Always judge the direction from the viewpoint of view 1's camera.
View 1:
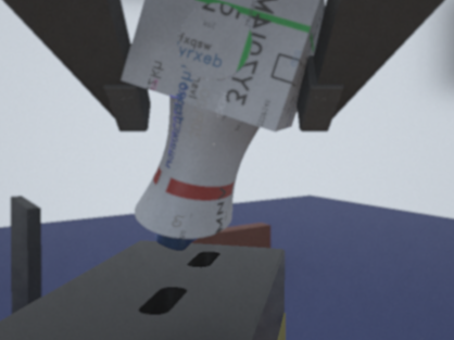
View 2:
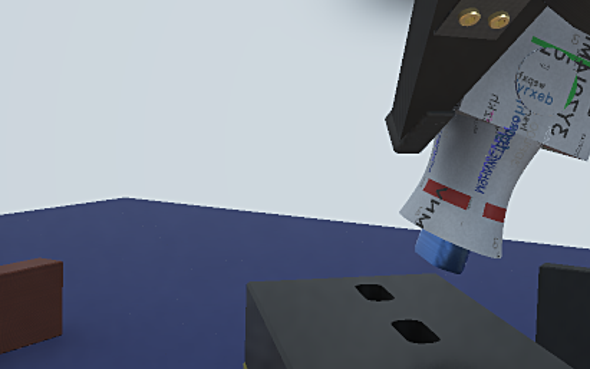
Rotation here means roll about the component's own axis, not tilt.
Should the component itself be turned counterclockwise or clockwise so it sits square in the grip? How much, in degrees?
13 degrees counterclockwise
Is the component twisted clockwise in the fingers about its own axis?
yes
